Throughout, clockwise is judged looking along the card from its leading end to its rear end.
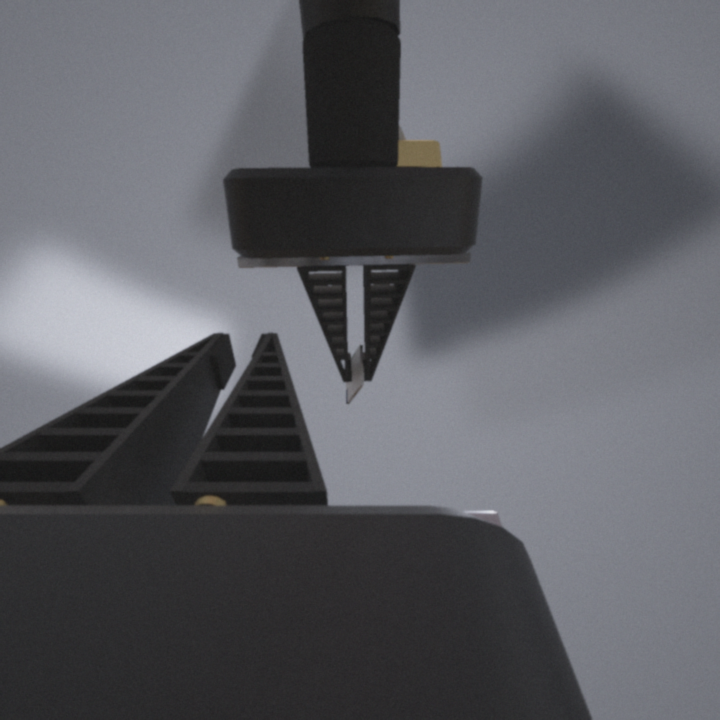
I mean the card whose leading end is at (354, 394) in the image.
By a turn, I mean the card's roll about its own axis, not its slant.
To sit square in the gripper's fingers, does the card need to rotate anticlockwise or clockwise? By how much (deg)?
22° anticlockwise
